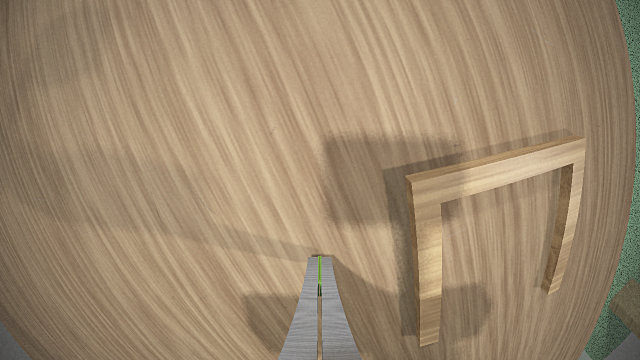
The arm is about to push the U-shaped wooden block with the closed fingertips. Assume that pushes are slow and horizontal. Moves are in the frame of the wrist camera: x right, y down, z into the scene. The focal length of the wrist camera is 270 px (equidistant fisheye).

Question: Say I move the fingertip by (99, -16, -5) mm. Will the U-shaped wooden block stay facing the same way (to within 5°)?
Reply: Yes

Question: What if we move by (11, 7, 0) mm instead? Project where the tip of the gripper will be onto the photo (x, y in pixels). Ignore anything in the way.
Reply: (338, 273)
